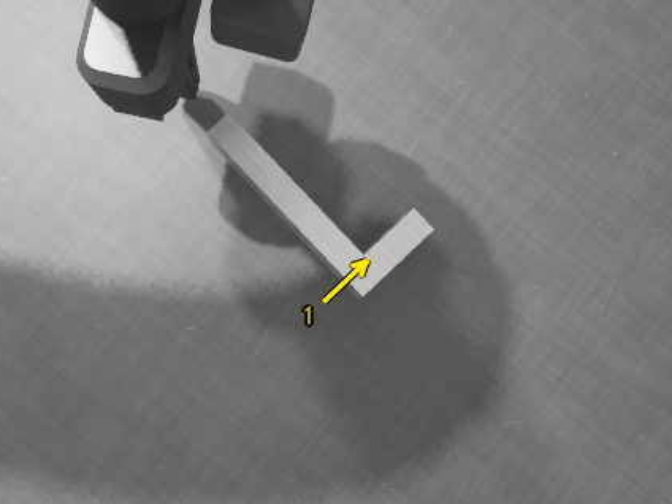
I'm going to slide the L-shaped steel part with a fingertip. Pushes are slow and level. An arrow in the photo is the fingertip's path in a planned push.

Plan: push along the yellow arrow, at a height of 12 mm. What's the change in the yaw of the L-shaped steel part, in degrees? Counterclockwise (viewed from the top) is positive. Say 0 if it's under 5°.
19
